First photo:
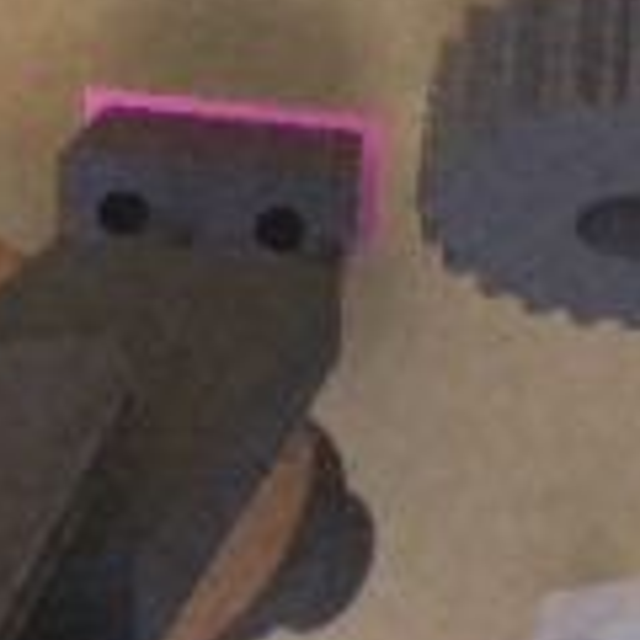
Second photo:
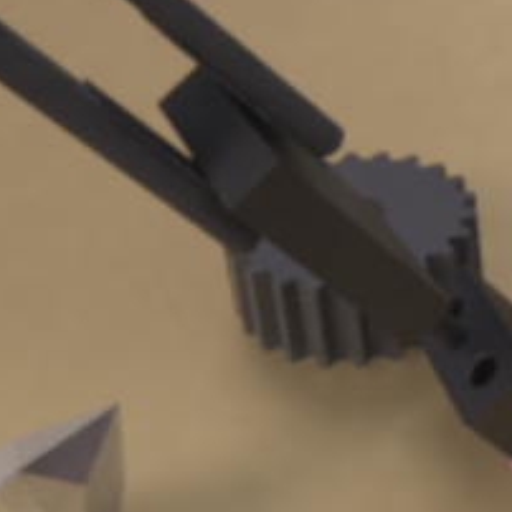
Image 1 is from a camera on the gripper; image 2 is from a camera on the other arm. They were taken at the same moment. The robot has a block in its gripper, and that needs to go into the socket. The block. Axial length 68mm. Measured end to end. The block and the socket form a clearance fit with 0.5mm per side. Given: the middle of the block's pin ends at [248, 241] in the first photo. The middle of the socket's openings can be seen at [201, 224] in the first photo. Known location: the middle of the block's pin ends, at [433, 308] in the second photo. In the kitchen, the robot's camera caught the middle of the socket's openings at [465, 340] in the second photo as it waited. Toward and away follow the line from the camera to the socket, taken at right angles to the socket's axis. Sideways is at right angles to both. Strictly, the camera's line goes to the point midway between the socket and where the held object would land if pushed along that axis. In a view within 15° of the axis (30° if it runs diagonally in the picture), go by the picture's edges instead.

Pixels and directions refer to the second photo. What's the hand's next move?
Tilt the block's rear end 11.1 degrees away from the viewer, pivoting on its tip. Roll it 3.4 degrees clockwise, as seen from its rear end. Shift the block 1.0 mm toward the bottom of the picture and 7.0 mm toward the viewer. Then guide it straight in.
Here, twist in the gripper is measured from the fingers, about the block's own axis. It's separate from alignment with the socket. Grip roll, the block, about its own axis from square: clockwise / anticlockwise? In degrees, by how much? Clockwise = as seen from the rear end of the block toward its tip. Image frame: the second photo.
7.0 degrees clockwise
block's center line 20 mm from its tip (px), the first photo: [184, 313]
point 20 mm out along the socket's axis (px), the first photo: [165, 287]
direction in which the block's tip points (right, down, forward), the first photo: [0.16, -0.37, 0.92]
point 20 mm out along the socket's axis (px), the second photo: [398, 288]
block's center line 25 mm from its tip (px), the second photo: [361, 250]
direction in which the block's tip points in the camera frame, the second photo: [0.51, 0.51, 0.69]
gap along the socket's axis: 5.6 mm
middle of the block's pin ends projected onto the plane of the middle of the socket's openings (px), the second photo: [451, 322]
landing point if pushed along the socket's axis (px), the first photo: [256, 225]
